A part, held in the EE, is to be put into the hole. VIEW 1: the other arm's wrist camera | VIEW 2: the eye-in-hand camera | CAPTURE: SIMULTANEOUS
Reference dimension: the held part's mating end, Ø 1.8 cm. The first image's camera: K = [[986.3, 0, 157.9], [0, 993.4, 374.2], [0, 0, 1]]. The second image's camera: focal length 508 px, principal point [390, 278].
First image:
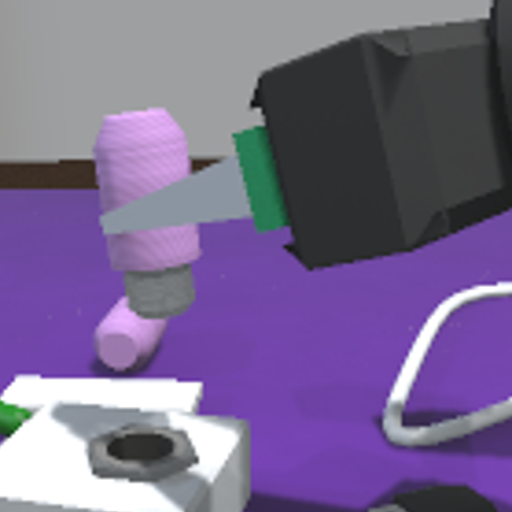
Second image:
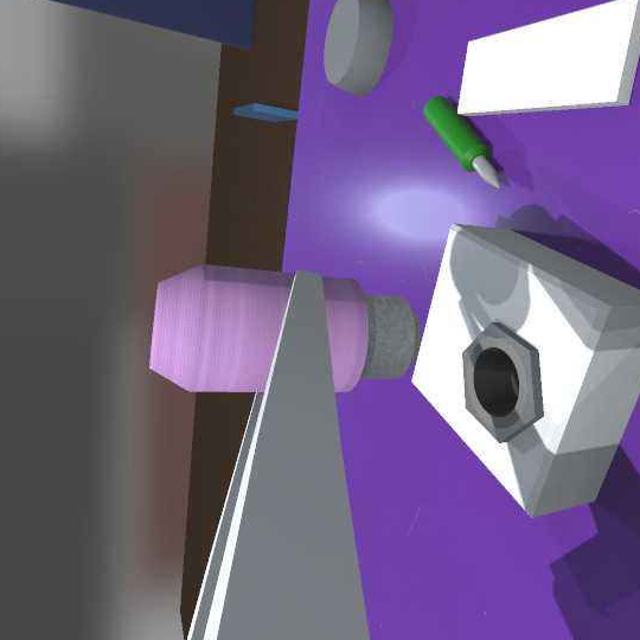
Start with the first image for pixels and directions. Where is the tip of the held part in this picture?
[162, 312]

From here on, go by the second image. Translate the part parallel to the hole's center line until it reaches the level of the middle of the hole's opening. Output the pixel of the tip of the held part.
[517, 334]

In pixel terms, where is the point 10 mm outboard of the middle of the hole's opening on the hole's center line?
[464, 384]

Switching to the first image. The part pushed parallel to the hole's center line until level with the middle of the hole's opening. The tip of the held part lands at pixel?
[168, 424]

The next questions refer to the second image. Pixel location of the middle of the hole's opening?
[495, 381]

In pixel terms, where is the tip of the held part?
[407, 337]

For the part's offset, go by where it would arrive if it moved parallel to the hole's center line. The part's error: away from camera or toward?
Toward the camera.

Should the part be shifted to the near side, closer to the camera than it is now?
No

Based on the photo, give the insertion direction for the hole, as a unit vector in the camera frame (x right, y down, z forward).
[0.87, 0.03, 0.48]

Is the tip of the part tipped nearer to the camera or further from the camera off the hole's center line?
nearer

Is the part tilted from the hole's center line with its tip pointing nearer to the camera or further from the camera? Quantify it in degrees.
4° nearer

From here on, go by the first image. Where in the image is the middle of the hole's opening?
[140, 447]

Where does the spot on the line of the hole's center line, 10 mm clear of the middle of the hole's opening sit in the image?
[138, 412]

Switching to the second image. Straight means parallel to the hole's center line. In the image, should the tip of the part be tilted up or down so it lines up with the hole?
up

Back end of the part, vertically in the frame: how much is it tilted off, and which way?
4°, up

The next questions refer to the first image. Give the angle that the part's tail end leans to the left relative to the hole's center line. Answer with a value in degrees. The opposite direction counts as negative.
5

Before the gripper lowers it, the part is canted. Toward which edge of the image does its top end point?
Left
